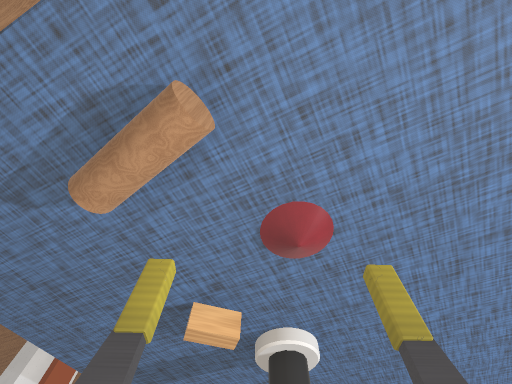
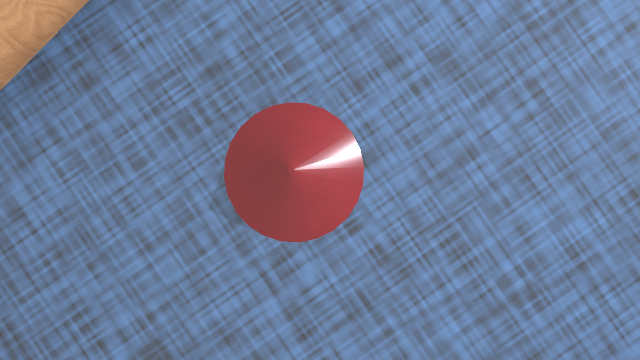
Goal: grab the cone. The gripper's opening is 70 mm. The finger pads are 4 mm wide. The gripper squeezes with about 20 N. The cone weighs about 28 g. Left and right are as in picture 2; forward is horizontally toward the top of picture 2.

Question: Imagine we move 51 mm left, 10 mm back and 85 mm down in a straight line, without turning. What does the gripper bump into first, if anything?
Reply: Nothing
